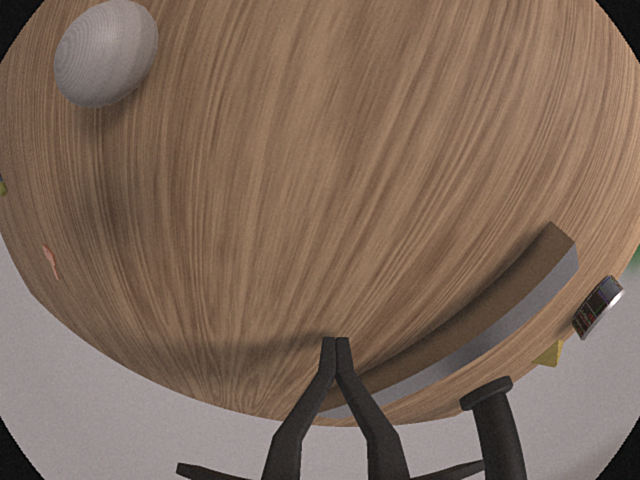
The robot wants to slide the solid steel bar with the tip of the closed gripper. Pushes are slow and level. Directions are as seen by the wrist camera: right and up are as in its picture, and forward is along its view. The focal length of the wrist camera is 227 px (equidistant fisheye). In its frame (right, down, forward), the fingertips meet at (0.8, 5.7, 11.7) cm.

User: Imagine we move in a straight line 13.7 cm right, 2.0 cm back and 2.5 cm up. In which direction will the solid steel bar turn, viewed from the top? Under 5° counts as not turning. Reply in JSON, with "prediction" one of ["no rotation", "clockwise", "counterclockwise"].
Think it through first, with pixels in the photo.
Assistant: The push goes from (334, 342) to (541, 288).
In the photo, it goes mostly right.
The center of mass is at (424, 364). Projected to the push's height, it's at (423, 359).
The push's line passes above the center of mass.
Pushing right, above the center of mass, turns it clockwise.
Answer: {"prediction": "clockwise"}

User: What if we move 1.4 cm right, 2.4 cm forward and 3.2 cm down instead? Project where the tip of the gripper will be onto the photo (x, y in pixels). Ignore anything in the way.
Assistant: (352, 367)

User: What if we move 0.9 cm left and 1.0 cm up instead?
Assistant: (318, 327)

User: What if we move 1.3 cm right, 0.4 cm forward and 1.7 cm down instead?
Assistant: (355, 364)
